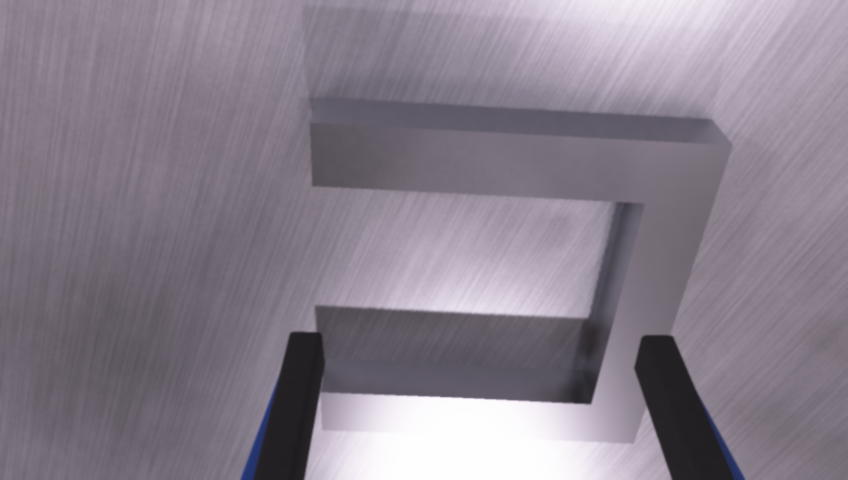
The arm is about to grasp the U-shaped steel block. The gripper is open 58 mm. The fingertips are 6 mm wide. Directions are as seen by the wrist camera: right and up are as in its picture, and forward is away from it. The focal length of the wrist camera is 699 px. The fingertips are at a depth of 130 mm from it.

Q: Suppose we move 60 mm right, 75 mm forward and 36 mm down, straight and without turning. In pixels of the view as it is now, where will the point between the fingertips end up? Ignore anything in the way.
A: [665, 432]

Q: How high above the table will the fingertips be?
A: -1 mm

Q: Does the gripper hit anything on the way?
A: Yes.

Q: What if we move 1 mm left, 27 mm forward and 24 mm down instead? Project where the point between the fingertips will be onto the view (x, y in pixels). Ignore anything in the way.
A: [466, 438]

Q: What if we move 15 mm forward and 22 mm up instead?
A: [474, 230]
